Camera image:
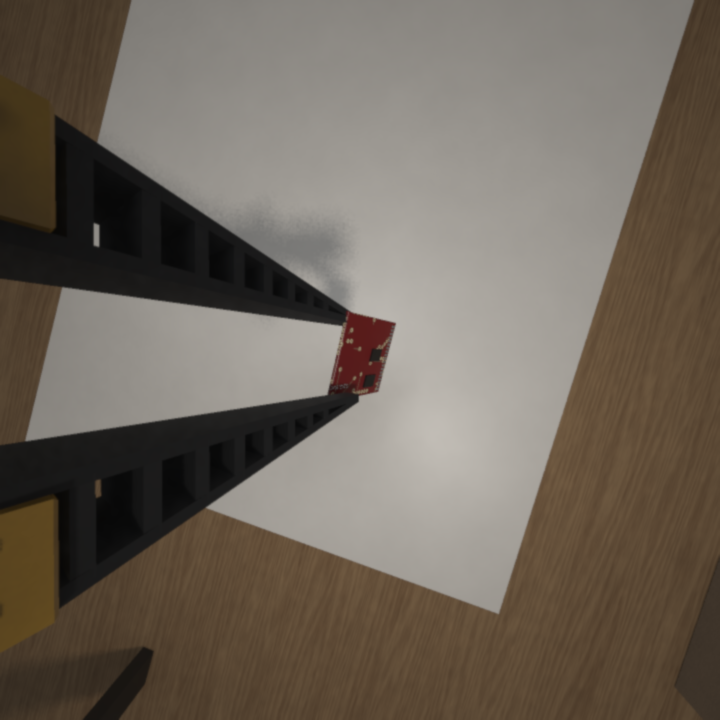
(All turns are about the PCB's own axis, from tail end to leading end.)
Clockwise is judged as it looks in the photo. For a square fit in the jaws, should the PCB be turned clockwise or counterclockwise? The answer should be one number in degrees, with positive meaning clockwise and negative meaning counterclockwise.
-16.0

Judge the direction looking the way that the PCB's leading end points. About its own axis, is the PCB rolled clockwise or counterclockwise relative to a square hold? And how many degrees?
Clockwise, 16.0°

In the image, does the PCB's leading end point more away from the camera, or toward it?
Away

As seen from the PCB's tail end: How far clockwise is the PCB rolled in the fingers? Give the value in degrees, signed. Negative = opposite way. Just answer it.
16.0
